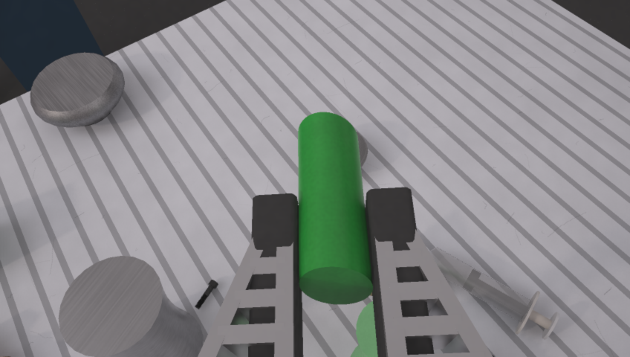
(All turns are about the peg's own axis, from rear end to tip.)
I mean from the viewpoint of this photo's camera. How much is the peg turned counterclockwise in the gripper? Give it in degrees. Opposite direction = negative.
+17
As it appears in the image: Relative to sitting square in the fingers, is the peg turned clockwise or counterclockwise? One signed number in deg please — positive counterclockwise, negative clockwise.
+17
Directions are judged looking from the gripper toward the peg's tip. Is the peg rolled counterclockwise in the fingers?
yes
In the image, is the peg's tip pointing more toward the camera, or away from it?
away
